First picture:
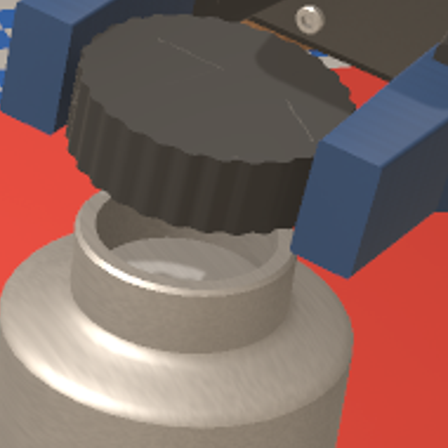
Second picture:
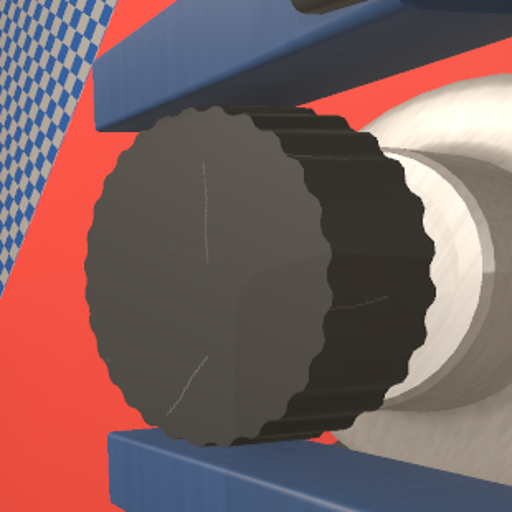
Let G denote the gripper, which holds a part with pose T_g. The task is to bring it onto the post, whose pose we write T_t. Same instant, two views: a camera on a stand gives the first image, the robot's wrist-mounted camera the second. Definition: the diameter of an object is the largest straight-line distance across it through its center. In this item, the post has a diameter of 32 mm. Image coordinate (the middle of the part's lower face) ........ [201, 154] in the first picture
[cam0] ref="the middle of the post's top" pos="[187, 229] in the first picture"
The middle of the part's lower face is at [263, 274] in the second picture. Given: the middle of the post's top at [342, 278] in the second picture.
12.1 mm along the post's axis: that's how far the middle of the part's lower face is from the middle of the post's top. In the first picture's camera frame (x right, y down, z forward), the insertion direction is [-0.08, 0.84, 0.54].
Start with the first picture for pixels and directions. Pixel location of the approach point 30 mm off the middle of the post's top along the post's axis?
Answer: [209, 40]

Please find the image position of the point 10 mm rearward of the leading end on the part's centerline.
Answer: [215, 93]

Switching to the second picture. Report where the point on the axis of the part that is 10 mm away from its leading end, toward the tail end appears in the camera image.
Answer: [189, 277]

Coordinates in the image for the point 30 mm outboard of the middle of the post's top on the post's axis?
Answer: [123, 261]

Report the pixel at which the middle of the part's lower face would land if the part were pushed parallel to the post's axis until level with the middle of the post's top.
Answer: [348, 281]

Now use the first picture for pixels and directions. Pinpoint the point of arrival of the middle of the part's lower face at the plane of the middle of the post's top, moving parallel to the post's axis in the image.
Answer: [192, 228]

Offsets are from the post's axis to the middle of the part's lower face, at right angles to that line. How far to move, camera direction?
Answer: 0.6 mm toward the camera.

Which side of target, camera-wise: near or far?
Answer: Far.

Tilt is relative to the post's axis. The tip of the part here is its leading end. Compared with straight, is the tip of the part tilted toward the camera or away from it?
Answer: The tip is tilted 2° away from the camera.

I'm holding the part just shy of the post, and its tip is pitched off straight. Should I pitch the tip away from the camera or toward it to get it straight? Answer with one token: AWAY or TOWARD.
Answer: TOWARD

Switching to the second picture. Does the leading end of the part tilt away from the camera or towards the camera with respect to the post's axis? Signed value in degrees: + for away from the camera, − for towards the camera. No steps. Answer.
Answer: 1
